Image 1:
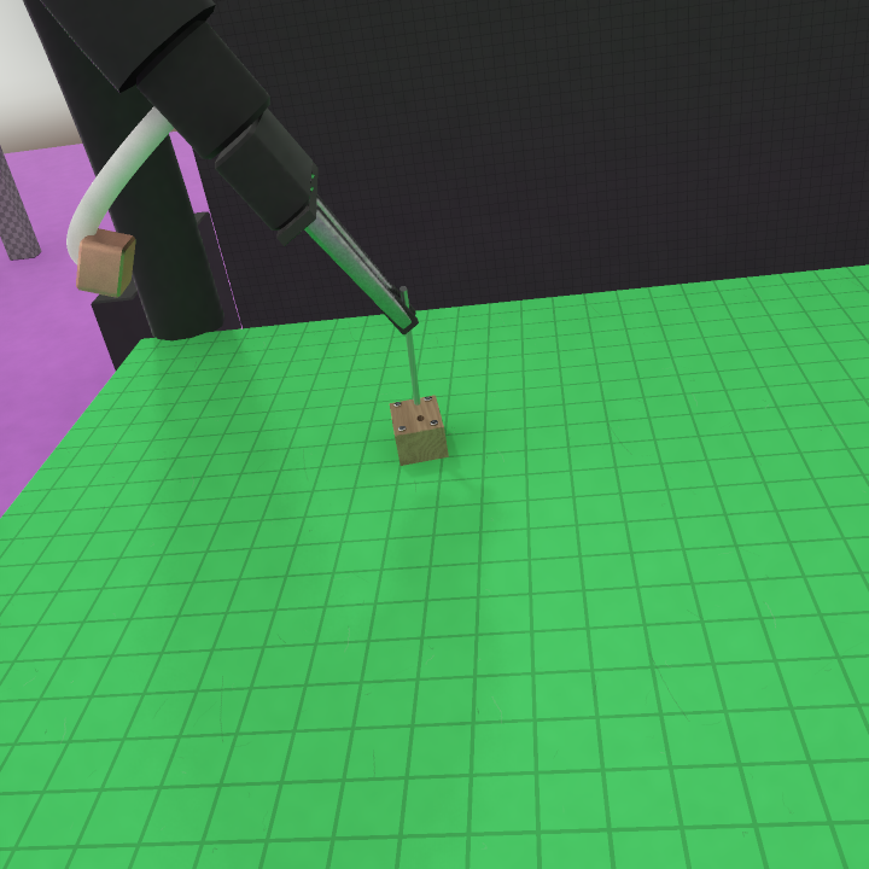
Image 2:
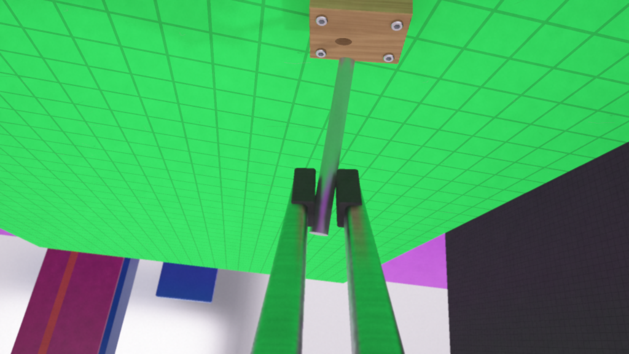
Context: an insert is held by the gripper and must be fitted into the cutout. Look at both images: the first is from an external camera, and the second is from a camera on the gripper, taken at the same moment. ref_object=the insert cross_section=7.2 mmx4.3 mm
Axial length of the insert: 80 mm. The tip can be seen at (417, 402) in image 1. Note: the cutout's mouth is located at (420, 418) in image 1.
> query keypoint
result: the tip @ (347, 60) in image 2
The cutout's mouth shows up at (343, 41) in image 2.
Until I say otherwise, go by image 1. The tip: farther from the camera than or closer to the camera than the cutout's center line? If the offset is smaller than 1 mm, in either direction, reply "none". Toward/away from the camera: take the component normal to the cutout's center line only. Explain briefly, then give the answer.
Image 1: tip at (417, 402), cutout at (420, 418)
Image 2: tip at (347, 60), cutout at (343, 41)
Let g be the gap along the axis, d the offset away from image 1's camera, and s the offset to the right in image 1
s ≈ -0.3 mm
In image 1 it looks 10.4 mm out along the axis: 0.87 g + 0.5 d = 10.4
In image 2 it looks 2.2 mm across the axis (right is positive): 1.0 d - 0.04 s = 2.2
Solving: g = 10.7 mm, d = 2.2 mm
Answer: farther

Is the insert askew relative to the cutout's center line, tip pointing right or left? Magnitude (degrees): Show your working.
Tip at (417, 402)
50 mm back along its center line: (408, 333)
If it were straight, that would be at (404, 330)
The difference has a component of 3.5 px right
At about 1.65 px/mm, that's 3.5 / 1.65 = 2.1 mm
Its tail end leans asin(2.1 / 50) = 2° that way, so its tip points left
Answer: 2 deg left

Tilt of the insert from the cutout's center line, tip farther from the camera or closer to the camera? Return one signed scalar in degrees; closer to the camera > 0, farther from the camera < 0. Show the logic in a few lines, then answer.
Tip at (417, 402)
50 mm back along its center line: (408, 333)
If it were straight, that would be at (404, 330)
The difference has a component of 2.6 px closer to the camera
At about 0.69 px/mm, that's 2.6 / 0.69 = 3.8 mm
Its tail end leans asin(3.8 / 50) = 4° that way, so its tip points farther from the camera
Answer: -4
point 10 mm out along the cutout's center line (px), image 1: (418, 404)
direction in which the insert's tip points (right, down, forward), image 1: [0.08, 0.81, 0.59]
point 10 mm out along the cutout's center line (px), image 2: (342, 59)
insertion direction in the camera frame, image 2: [0.09, -0.92, 0.39]
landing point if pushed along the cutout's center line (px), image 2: (348, 41)
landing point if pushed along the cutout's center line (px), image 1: (419, 416)
